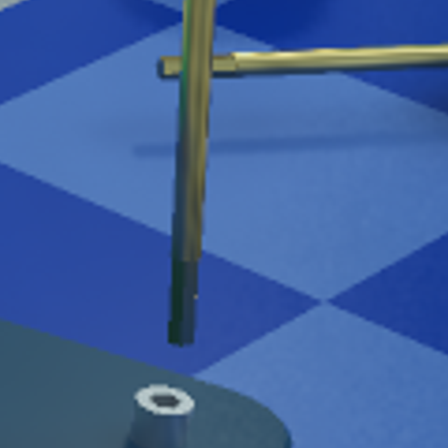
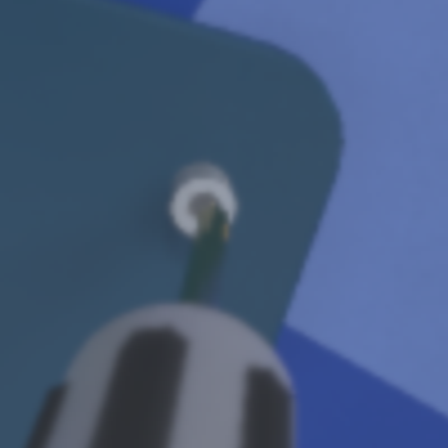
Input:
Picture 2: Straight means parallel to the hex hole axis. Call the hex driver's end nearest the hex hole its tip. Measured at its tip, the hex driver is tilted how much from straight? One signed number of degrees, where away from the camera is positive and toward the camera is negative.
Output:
+7°
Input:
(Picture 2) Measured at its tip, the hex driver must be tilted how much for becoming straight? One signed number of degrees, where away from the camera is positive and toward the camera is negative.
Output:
-7°
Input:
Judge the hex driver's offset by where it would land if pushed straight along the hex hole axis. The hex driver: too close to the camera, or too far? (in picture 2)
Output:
Too close
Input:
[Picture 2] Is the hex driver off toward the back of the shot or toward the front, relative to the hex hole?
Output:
Toward the front
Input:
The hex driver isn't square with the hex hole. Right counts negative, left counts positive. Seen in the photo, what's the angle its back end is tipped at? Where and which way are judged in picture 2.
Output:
6°
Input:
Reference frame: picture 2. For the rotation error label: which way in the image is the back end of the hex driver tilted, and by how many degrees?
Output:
Left, 6°
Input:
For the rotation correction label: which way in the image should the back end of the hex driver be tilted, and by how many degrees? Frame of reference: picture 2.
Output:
Right, 6°
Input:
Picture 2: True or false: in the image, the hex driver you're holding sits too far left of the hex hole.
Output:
False
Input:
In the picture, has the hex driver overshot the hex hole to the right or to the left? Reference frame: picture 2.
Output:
It has overshot to the right.
